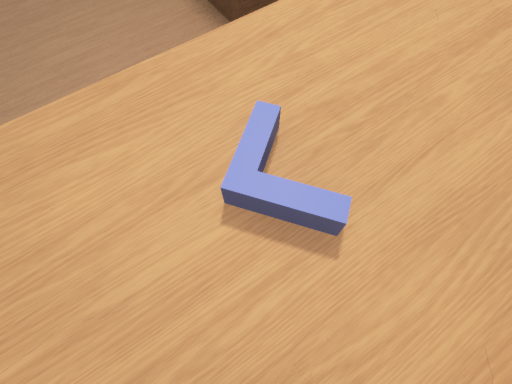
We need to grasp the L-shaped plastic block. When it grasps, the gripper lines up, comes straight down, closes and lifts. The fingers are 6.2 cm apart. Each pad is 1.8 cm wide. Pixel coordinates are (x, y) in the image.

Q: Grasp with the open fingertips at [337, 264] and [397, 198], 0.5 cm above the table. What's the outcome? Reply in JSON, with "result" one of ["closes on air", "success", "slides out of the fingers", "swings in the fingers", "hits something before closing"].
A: {"result": "closes on air"}
